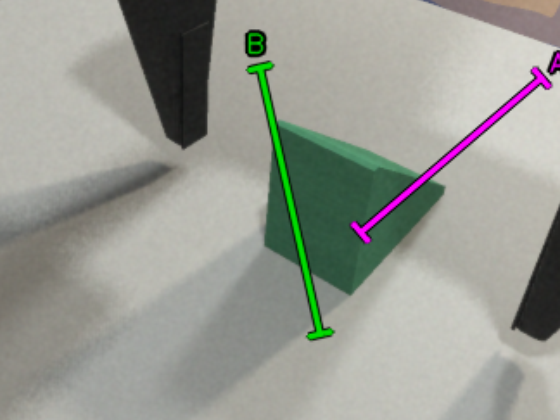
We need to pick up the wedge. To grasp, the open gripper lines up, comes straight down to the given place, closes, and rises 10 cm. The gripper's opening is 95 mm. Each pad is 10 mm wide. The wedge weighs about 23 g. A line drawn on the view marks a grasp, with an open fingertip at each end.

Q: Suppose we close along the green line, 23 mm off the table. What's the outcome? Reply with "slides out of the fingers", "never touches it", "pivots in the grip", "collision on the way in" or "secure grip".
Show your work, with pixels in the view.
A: Open fingertips: [260, 67] and [320, 334]
Way in: clear.
The fingers overlap it by 14 mm from their tips.
They meet a corner or a slope.
That's too steep for friction to hold.
Answer: slides out of the fingers
